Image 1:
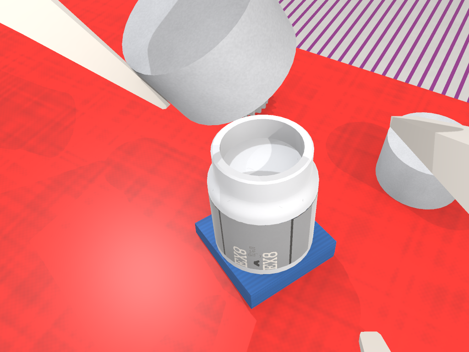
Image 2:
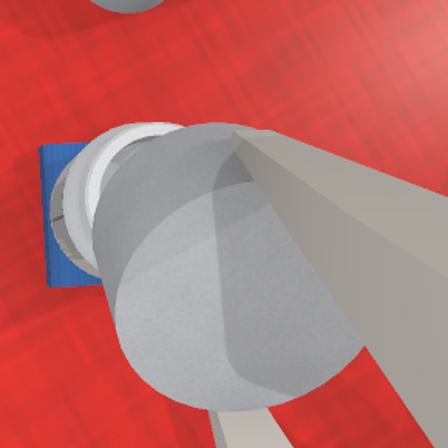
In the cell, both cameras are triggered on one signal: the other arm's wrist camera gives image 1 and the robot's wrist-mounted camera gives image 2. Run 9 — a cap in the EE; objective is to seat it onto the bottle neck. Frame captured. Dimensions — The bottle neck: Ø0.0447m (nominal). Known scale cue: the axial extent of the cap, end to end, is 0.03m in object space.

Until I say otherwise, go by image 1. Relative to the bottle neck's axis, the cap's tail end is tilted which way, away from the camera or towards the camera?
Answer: towards

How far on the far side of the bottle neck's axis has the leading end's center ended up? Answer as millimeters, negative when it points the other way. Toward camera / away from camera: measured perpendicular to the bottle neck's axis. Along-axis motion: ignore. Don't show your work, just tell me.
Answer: -2.8

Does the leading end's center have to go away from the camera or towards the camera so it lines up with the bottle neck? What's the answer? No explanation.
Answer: away

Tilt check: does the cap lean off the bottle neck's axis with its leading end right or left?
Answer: right

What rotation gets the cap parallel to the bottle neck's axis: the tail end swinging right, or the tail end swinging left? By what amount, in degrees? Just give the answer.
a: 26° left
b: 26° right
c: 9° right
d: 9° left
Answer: b
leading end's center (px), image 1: [232, 65]
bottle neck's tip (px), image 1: [261, 145]
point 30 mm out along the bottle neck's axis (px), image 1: [260, 87]
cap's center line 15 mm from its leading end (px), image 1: [209, 38]
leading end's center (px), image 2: [203, 227]
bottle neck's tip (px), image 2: [162, 197]
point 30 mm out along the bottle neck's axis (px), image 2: [195, 187]
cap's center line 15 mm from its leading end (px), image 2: [224, 262]
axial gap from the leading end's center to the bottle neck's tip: 42.1 mm
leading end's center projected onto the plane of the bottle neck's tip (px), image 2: [154, 233]
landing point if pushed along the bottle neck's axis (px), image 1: [238, 151]
